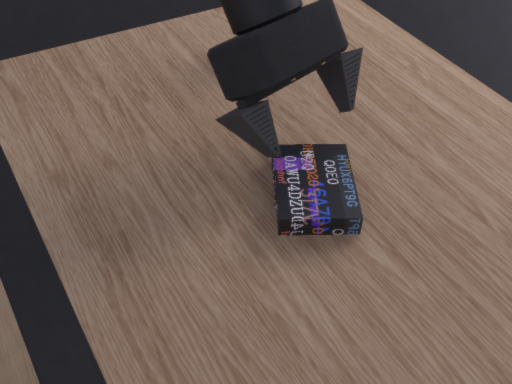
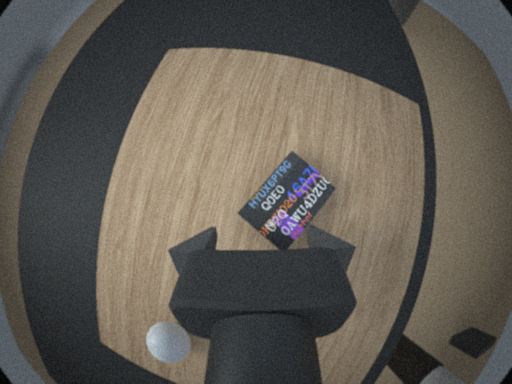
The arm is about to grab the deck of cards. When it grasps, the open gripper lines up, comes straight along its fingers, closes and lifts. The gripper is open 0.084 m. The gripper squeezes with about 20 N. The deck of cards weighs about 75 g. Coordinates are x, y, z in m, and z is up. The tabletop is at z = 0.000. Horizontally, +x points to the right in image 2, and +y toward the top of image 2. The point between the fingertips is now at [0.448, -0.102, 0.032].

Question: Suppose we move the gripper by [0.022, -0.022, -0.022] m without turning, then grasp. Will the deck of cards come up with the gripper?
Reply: No

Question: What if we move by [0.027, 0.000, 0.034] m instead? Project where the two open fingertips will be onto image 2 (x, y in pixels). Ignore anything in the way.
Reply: [241, 235] and [348, 231]
